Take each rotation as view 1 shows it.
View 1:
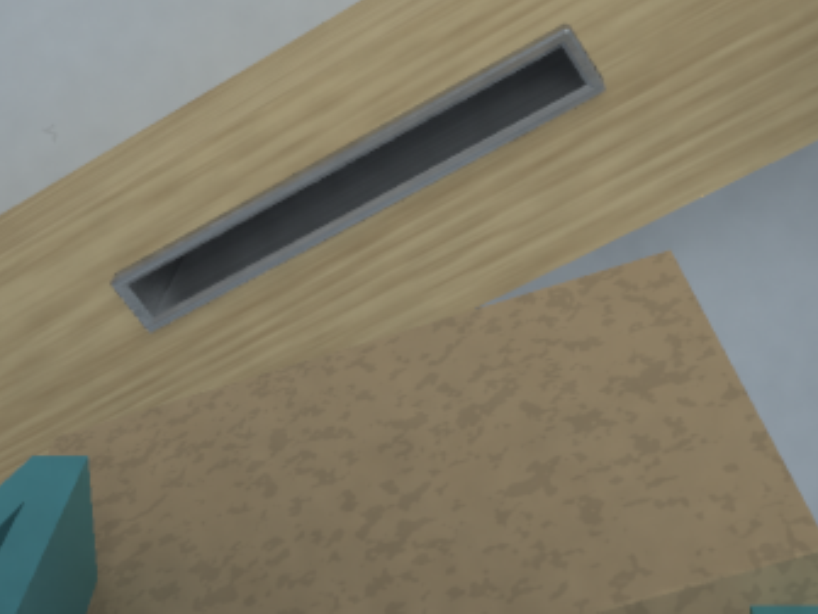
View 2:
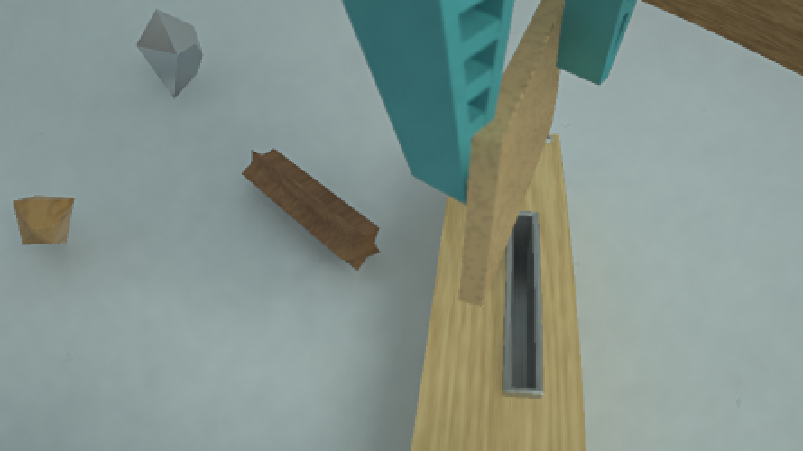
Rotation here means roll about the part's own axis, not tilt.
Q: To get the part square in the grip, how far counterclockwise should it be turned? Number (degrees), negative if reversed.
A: -19
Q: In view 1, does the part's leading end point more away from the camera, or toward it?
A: away
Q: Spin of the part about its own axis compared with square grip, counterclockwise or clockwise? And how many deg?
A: counterclockwise, 19°
